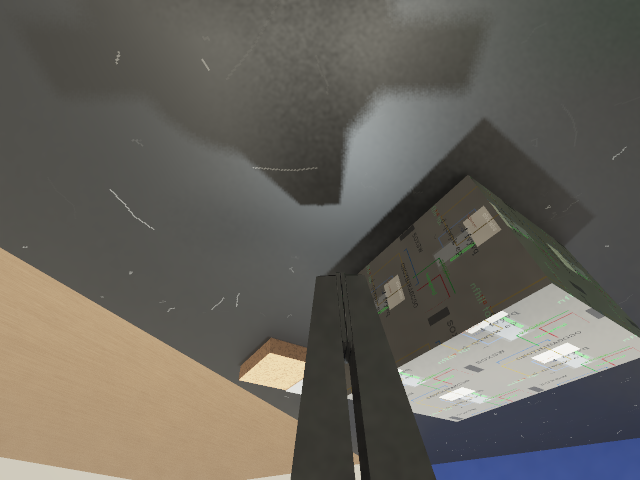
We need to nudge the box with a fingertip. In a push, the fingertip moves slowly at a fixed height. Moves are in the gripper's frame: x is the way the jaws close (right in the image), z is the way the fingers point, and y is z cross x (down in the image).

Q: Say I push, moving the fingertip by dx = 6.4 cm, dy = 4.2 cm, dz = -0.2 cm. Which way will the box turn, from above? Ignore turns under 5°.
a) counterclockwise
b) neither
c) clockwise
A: b
